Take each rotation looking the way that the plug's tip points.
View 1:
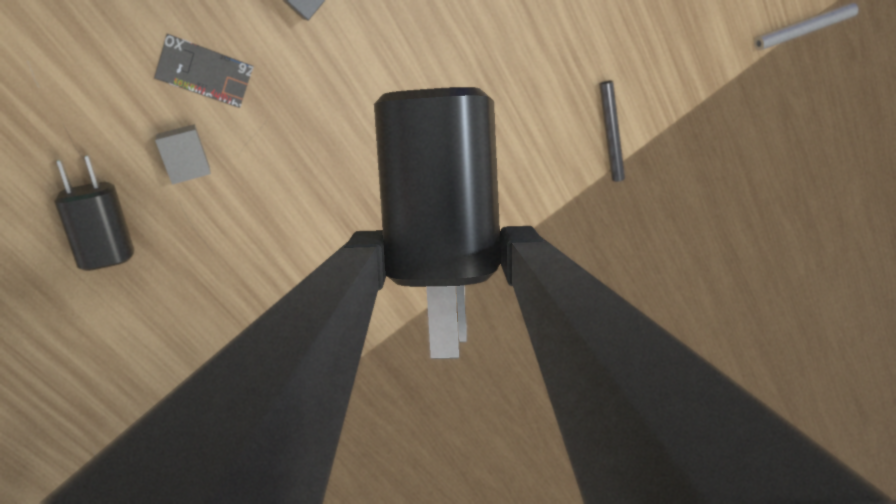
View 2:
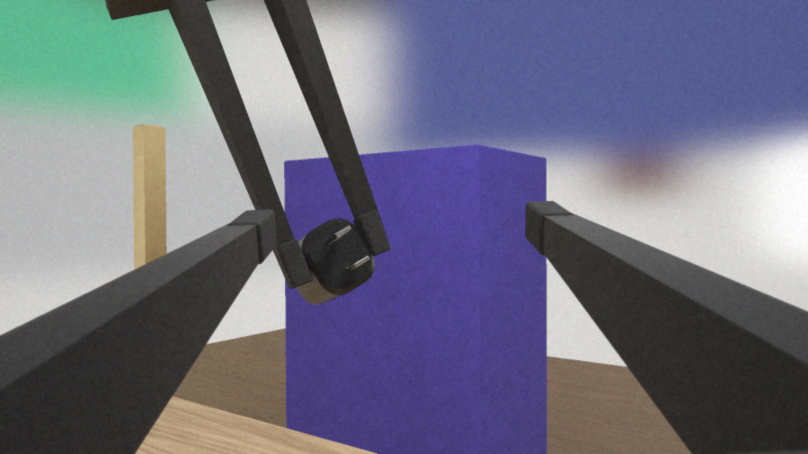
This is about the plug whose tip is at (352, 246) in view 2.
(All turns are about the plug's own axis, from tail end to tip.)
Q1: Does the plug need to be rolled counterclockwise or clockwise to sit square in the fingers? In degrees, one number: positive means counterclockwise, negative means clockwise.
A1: 10
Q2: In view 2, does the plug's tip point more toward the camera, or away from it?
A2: toward
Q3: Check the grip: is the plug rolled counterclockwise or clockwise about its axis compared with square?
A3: clockwise
